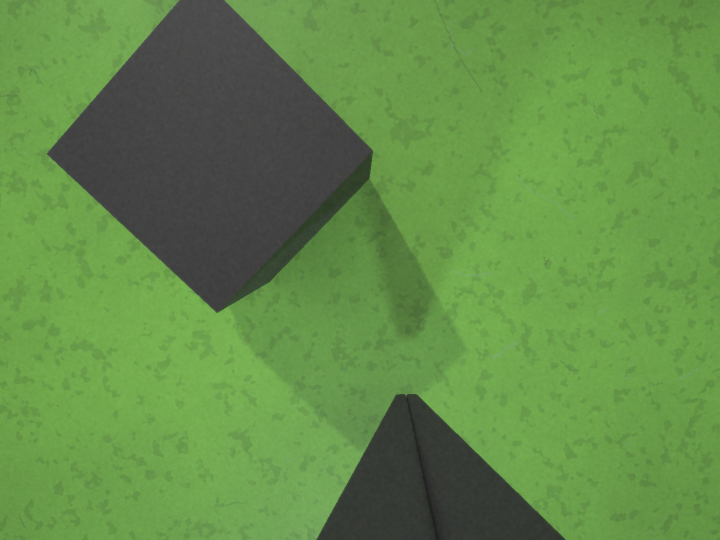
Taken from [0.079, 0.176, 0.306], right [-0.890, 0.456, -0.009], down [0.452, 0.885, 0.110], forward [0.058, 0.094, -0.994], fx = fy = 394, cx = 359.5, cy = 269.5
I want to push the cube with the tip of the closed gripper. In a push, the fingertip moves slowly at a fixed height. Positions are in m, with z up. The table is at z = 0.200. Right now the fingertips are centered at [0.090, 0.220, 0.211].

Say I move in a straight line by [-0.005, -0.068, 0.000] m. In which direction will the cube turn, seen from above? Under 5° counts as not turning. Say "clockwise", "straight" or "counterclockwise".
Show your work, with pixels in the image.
The push goes from [405, 403] to [296, 144].
In the image, it goes mostly up.
The center of mass is at [244, 168]. Projected to the push's height, it's at [254, 173].
The push's line passes right of the center of mass.
Pushing up, right of the center of mass, turns it counterclockwise.
Answer: counterclockwise
